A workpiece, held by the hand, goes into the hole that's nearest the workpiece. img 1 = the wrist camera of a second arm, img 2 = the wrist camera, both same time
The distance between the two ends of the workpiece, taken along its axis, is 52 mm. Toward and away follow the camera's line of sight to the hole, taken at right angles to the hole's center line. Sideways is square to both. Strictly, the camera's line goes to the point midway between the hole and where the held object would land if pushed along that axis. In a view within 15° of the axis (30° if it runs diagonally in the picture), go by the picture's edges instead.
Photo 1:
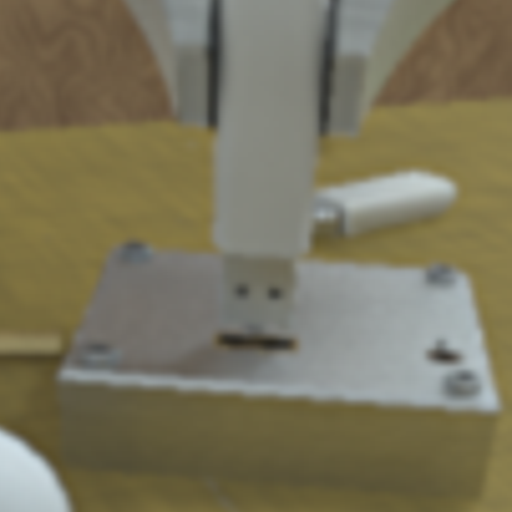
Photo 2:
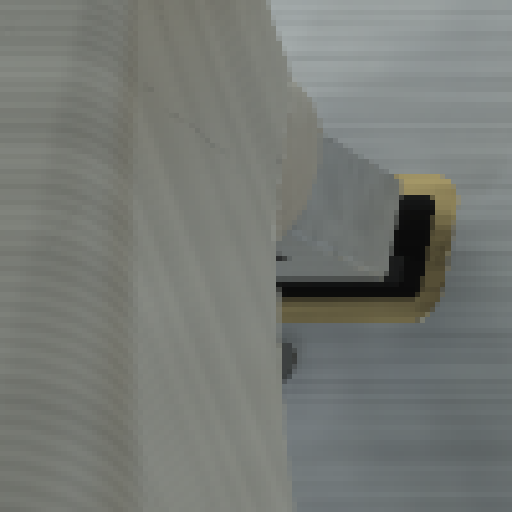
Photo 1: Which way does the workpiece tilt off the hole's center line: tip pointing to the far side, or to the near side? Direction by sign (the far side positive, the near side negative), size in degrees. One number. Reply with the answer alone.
0
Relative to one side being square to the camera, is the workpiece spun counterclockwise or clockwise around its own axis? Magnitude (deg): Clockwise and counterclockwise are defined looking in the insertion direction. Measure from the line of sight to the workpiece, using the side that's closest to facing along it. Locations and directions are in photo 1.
Hard to tell from this view: probably between 27° clockwise and 5° counterclockwise. A closer look or another angle would help.
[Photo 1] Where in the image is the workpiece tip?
(257, 322)
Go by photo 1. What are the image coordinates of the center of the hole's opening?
(255, 342)
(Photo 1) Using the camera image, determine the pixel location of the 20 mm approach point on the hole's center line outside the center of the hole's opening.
(263, 218)
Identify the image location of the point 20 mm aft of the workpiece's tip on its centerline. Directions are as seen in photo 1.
(264, 194)
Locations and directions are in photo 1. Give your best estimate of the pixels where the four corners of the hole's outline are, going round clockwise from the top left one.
(219, 334), (293, 339), (292, 351), (217, 345)
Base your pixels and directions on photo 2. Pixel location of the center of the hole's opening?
(296, 247)
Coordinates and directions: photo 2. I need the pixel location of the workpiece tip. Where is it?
(264, 229)
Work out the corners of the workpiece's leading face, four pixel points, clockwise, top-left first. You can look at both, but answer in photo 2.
(141, 179), (406, 179), (388, 280), (119, 280)
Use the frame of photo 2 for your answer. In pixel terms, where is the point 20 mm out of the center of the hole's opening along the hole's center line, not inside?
(79, 145)
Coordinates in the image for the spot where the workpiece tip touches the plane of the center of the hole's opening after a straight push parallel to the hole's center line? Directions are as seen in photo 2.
(296, 245)
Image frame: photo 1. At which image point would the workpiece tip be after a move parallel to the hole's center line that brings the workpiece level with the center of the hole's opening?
(255, 342)
